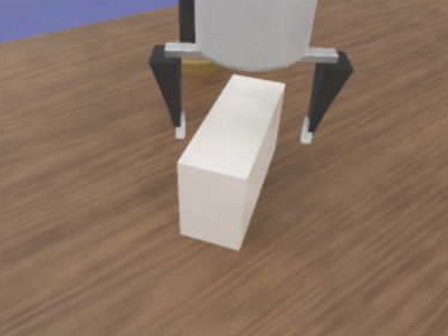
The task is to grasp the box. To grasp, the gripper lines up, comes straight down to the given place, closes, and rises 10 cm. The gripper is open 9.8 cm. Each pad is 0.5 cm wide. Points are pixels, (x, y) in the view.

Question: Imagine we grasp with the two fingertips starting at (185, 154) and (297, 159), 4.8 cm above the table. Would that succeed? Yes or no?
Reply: Yes
